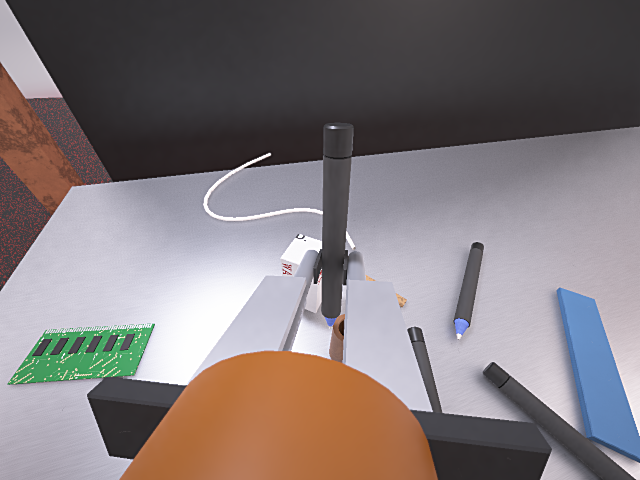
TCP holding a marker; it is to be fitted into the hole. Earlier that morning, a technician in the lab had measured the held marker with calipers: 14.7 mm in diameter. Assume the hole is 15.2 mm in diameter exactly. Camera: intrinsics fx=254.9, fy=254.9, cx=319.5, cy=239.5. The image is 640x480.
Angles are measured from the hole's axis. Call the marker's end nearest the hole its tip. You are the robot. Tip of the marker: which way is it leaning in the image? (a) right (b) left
a

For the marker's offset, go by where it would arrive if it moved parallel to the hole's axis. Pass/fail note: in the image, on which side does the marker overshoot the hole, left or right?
Left

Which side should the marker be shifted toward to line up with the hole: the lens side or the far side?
the far side

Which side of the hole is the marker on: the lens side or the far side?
the lens side

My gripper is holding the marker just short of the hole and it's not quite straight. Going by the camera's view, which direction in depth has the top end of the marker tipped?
Away from the camera
